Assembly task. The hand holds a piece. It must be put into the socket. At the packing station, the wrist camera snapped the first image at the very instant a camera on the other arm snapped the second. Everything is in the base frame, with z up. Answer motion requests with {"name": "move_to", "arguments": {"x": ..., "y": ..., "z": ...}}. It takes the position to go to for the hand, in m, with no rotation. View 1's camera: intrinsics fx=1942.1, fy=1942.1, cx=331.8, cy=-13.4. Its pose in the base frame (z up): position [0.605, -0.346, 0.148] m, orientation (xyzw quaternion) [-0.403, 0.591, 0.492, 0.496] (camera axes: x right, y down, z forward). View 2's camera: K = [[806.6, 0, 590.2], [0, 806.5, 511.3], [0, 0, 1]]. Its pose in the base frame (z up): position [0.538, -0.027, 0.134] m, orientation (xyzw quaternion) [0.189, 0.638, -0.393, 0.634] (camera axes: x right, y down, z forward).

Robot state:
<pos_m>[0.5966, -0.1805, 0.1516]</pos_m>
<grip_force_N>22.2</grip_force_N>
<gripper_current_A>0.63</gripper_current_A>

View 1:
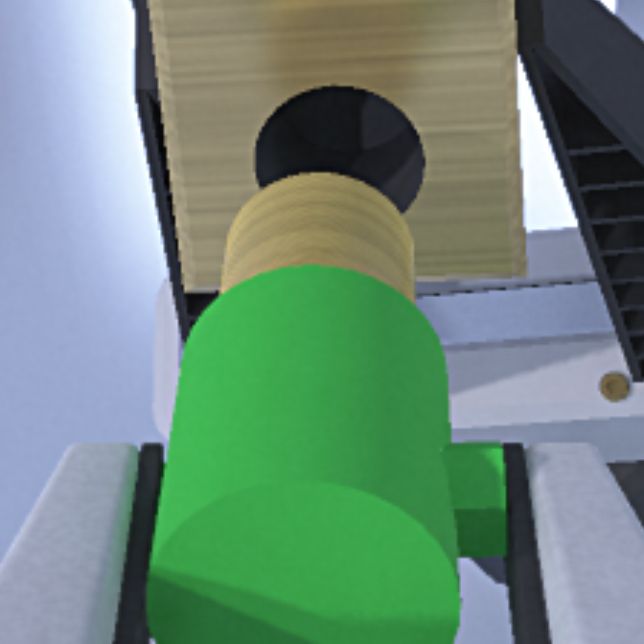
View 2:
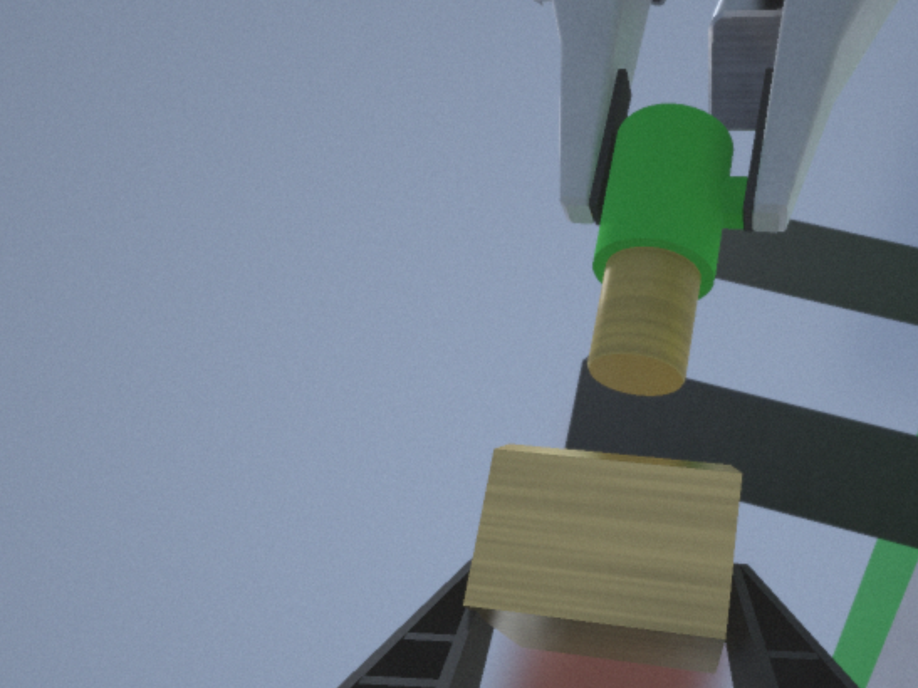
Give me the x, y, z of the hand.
[0.5966, -0.1805, 0.1516]
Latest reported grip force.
22.2 N
